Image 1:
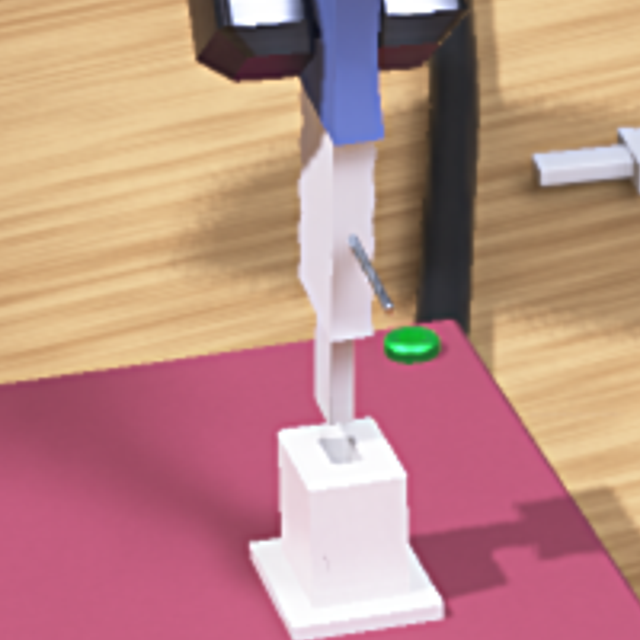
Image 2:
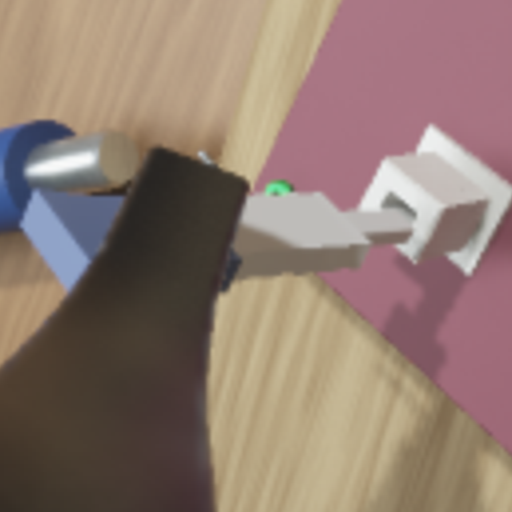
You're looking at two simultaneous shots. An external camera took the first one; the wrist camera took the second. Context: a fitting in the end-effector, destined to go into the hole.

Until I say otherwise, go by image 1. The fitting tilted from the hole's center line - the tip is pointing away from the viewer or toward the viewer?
away

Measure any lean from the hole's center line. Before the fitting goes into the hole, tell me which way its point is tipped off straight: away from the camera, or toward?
Away

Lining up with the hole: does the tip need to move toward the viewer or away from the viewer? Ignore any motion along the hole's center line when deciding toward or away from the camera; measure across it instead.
toward

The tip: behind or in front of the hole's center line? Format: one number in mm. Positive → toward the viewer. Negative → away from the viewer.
-2.2

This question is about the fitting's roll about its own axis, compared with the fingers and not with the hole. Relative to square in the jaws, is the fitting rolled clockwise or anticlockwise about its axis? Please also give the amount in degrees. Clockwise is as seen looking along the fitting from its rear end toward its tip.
anticlockwise, 1°

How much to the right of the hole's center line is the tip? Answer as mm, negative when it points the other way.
-0.5

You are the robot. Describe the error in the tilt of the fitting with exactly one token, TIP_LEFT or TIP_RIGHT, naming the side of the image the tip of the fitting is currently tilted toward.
TIP_LEFT

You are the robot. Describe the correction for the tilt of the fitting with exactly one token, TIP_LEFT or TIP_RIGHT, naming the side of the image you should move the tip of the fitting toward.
TIP_RIGHT
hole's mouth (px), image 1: [341, 449]
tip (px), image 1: [334, 409]
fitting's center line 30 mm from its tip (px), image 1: [338, 62]
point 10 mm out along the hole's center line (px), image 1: [337, 326]
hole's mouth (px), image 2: [398, 210]
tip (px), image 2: [400, 225]
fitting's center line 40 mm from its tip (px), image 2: [71, 246]
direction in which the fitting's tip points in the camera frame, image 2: [0.65, 0.09, 0.76]
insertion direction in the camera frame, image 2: [0.55, 0.01, 0.83]
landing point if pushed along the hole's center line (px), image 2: [412, 223]
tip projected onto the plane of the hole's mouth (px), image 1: [334, 435]

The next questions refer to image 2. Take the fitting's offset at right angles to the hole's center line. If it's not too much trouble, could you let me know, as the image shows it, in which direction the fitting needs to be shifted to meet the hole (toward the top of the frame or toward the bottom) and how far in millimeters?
Toward the top of the frame, 1.7 mm

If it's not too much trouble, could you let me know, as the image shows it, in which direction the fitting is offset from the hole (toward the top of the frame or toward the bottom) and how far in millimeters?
Toward the bottom of the frame, 1.7 mm
